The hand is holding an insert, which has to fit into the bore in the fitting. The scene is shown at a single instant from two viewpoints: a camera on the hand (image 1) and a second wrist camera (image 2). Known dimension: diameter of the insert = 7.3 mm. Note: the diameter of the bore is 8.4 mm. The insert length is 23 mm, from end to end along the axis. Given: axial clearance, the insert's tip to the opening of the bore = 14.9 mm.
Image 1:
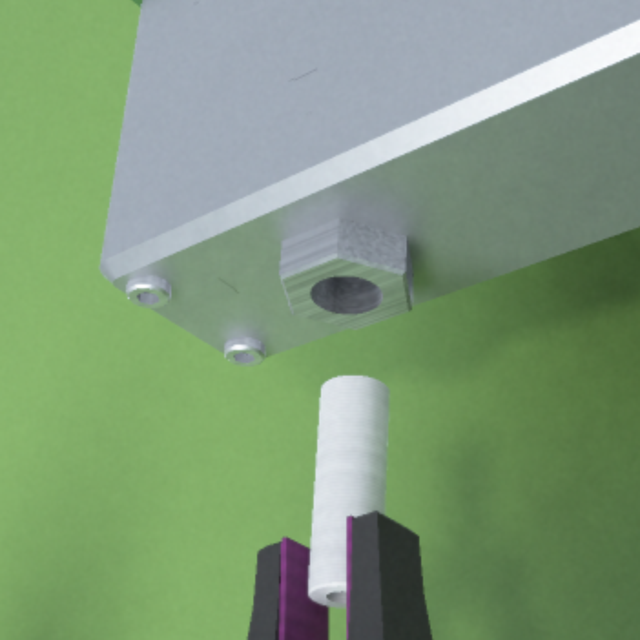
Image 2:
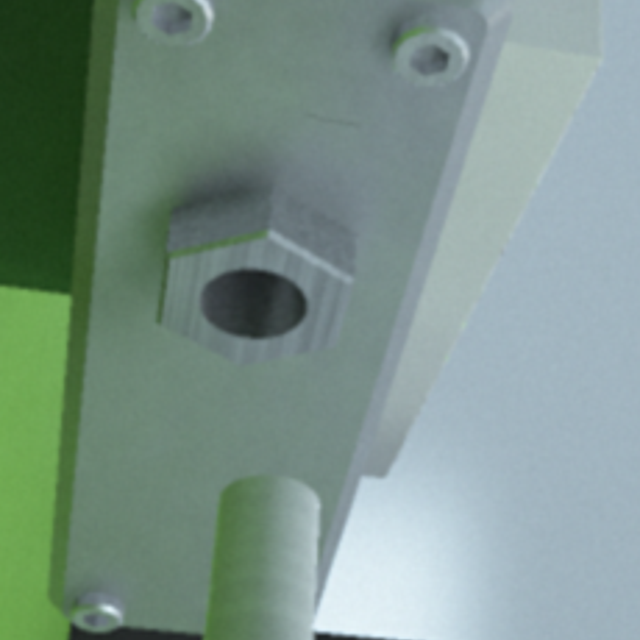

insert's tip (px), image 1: (355, 391)
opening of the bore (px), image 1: (346, 295)
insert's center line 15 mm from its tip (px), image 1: (348, 523)
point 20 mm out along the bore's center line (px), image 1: (337, 453)
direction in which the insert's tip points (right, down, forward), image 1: [0.05, -0.89, 0.46]
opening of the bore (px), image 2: (253, 304)
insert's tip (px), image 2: (268, 503)
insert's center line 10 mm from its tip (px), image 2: (259, 629)
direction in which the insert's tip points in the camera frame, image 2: [0.00, -0.71, 0.70]
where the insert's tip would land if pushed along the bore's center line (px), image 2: (281, 343)
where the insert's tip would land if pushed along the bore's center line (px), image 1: (361, 273)
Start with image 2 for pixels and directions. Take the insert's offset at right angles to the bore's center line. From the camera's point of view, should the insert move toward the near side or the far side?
Toward the near side.
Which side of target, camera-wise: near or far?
Far.
